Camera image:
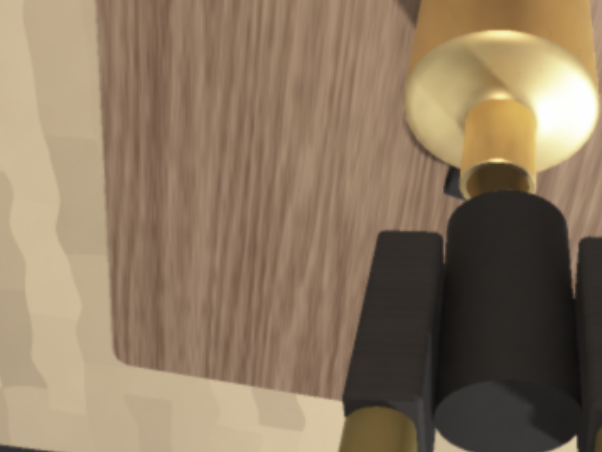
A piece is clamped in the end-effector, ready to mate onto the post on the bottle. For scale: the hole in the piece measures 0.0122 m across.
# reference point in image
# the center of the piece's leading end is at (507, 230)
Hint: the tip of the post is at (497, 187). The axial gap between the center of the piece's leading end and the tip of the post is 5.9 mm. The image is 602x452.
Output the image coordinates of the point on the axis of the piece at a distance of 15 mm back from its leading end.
(507, 325)
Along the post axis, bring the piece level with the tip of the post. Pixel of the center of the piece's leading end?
(508, 197)
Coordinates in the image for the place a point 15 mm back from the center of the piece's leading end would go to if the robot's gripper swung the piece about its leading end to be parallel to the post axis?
(504, 326)
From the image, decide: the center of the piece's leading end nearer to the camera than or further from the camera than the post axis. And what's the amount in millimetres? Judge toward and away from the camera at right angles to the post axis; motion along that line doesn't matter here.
Further, 2 mm
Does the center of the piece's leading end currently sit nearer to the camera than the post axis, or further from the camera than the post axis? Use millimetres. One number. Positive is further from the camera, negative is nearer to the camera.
2
